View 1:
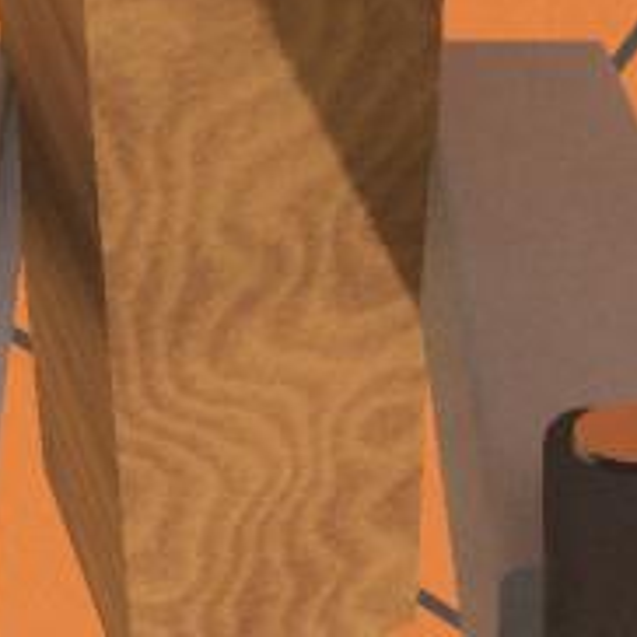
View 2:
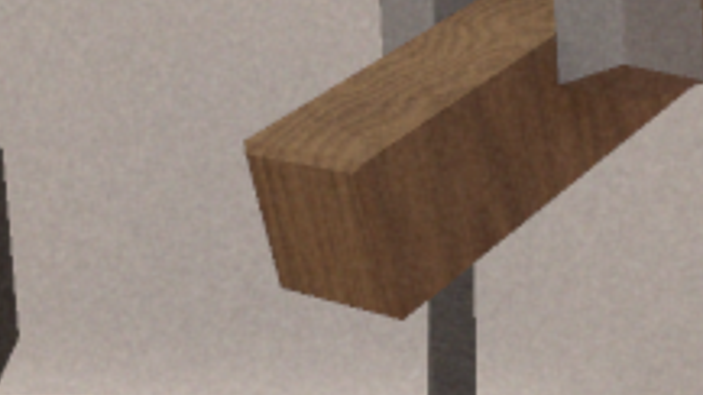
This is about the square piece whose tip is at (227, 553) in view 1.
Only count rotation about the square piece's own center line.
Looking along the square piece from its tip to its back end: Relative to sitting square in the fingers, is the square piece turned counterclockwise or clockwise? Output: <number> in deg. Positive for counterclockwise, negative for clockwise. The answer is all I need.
-20.0

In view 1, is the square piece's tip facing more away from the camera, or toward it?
away

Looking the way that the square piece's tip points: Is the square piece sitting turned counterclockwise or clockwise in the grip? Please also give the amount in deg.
20.0° counterclockwise

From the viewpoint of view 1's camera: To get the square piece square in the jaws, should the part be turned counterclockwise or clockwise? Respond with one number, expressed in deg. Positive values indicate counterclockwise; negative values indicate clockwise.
-20.0

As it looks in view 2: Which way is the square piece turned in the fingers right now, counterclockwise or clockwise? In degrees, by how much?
20.0° clockwise
